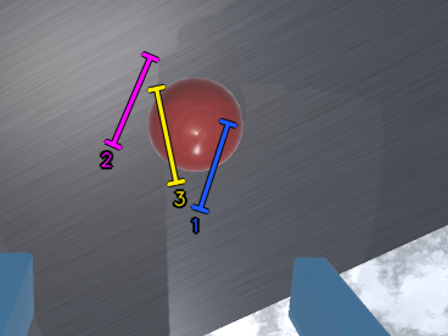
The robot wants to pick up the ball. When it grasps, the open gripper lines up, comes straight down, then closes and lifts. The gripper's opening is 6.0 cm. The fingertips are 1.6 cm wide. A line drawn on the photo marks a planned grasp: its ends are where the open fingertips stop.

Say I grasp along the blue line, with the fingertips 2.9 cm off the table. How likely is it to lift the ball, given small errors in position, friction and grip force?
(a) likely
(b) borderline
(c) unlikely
c
